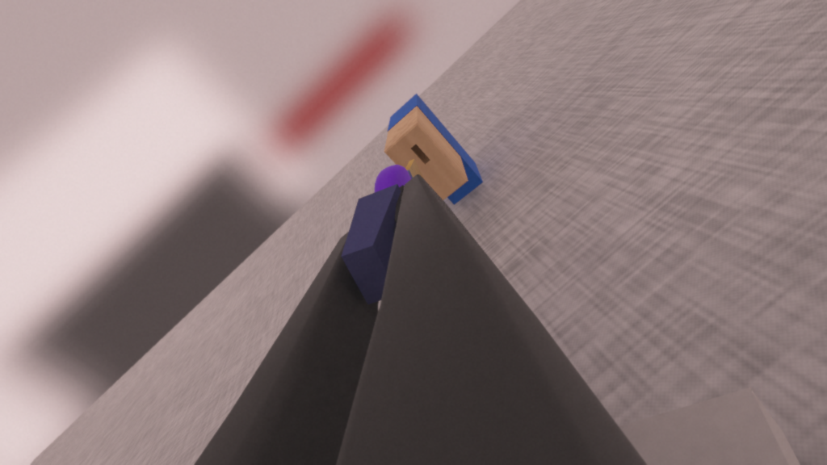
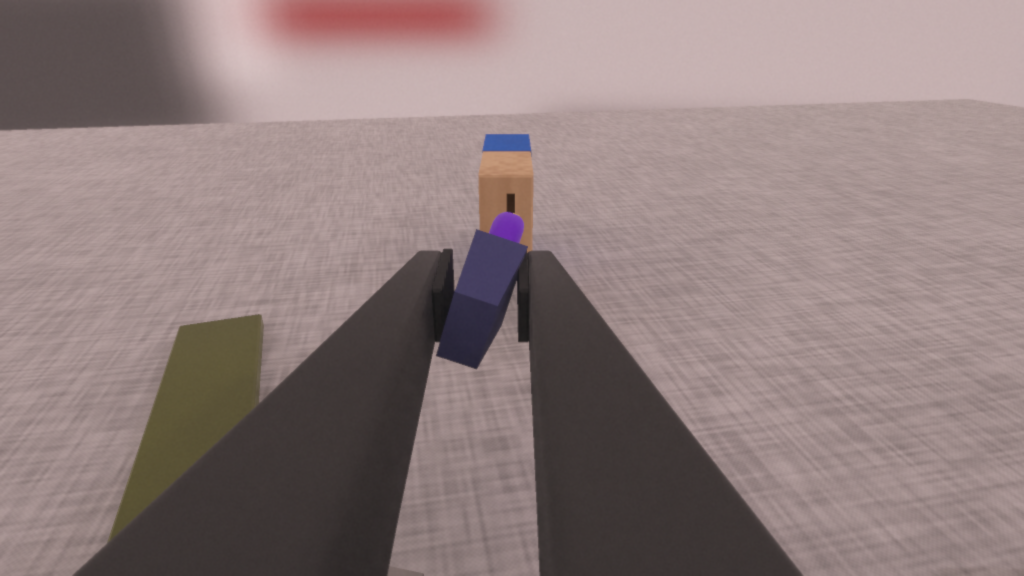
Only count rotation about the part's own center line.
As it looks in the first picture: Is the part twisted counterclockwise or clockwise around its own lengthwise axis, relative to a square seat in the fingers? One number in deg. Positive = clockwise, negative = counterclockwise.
17
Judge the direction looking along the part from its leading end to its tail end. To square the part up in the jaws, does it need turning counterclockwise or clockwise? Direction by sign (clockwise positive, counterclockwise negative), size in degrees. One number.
17
